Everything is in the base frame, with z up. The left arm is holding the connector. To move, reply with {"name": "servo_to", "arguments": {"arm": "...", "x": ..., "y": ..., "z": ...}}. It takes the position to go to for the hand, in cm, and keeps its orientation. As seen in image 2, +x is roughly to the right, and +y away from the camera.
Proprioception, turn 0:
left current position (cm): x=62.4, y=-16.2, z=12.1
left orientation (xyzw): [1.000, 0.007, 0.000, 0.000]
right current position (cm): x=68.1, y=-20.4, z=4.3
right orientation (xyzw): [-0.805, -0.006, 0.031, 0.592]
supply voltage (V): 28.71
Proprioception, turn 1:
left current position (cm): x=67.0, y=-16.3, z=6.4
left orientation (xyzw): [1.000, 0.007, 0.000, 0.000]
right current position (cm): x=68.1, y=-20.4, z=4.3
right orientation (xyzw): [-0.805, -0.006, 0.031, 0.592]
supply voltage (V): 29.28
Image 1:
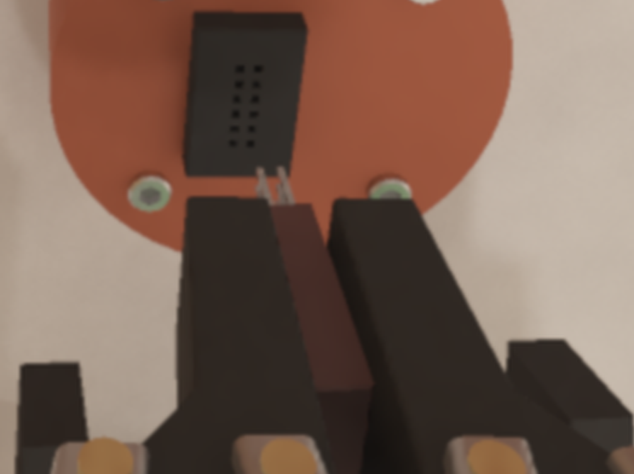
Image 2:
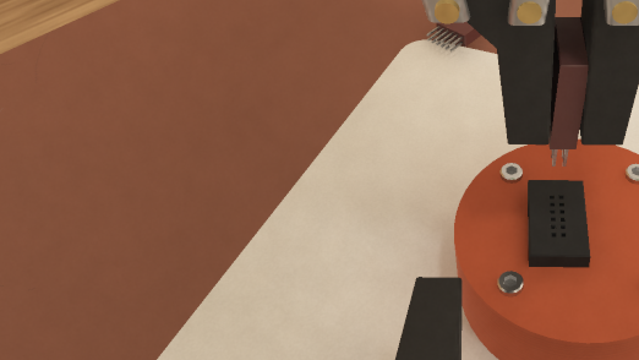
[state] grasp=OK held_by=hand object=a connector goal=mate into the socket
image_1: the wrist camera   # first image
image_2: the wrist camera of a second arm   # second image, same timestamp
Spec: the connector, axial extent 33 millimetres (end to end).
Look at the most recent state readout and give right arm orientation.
[-0.805, -0.006, 0.031, 0.592]
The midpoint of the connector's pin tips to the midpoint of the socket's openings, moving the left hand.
{"name": "servo_to", "arguments": {"arm": "left", "x": 67.1, "y": -16.5, "z": 4.0}}
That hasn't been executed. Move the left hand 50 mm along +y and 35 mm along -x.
{"name": "servo_to", "arguments": {"arm": "left", "x": 63.5, "y": -11.3, "z": 6.4}}
